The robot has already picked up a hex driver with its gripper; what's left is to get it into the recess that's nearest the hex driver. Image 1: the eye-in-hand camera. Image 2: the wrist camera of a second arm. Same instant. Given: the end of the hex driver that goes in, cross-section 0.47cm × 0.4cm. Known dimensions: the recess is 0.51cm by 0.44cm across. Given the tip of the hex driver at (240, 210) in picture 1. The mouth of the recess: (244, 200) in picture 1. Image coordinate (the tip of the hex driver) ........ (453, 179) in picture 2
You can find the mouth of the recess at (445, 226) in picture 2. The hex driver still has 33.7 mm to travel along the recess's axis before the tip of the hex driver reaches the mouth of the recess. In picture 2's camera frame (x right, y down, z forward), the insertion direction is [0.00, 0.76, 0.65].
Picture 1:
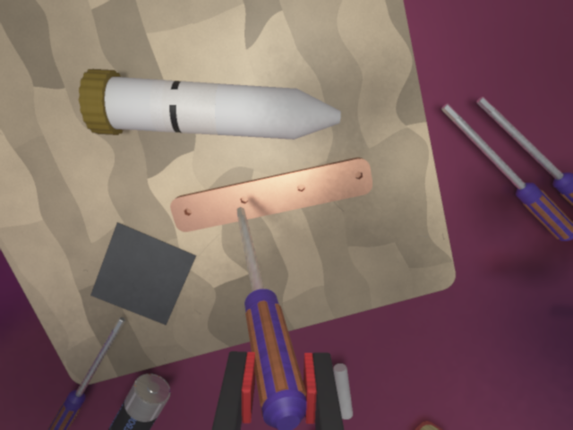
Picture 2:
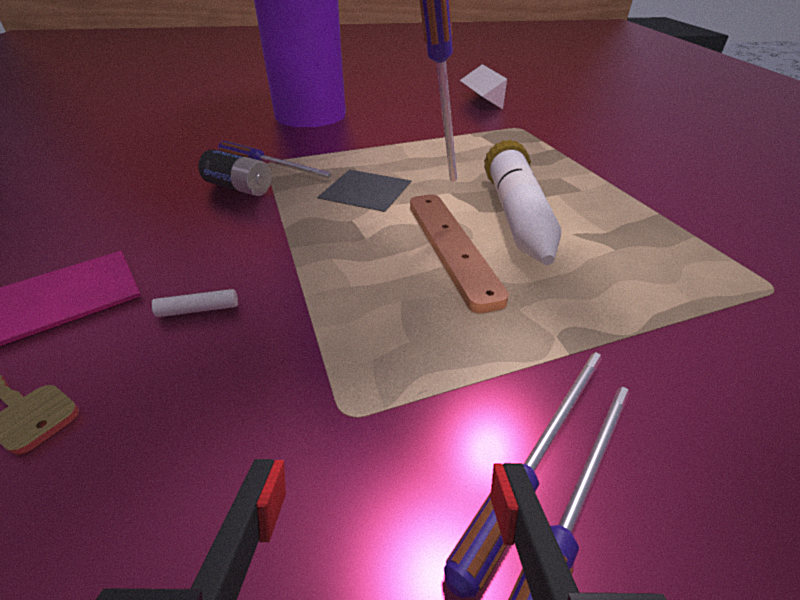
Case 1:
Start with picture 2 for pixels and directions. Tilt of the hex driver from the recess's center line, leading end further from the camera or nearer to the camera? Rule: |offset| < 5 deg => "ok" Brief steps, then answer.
If it were straight, the hex driver would be seen about 65° from end-on
It's seen about 52° from end-on
Its rear end leans 65 - 52 = 13° nearer to the camera, so its leading end points further from the camera
Answer: Further

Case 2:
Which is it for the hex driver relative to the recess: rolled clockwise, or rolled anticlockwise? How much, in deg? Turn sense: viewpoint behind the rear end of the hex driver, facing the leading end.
Hard to tell from this view: somewhere between 30 deg clockwise and 2 deg anticlockwise. I'd look again from closer, or from another side.

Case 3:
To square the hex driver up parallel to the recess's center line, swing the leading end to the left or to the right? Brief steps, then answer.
Leading end at (453, 179)
50 mm back along its center line: (445, 102)
If it were straight, that would be at (460, 92)
The difference has a component of 14.4 px to the left
At about 1.9 px/mm, that's 14.4 / 1.9 = 7.6 mm
Its rear end leans asin(7.6 / 50) = 9° that way, so its leading end points to the right
Answer: Left

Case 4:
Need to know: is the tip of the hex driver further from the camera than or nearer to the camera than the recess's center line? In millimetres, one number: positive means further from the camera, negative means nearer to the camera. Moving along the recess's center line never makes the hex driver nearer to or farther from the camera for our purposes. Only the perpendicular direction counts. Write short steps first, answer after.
Picture 2: leading end at (453, 179), recess at (445, 226)
Picture 1: leading end at (240, 210), recess at (244, 200)
Let g be the gap along the axis, d the offset away from picture 2's camera, and s the offset to the right in picture 2
s ≈ 2.9 mm
In picture 2 it looks 28.3 mm out along the axis: 0.86 g + 0.51 d = 28.3
In picture 1 it looks 0.4 mm across the axis (right is positive): -0.97 d - 0.25 s = 0.4
Solving: g = 33.6 mm, d = -1.2 mm
Answer: -1.2
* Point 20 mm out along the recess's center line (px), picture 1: (240, 208)
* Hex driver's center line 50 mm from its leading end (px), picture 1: (252, 263)
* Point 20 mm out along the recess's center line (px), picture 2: (447, 199)
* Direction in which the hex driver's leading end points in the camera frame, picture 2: [0.18, 0.59, 0.79]
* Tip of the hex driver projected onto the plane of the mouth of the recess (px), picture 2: (449, 227)
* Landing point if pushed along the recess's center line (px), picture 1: (246, 195)
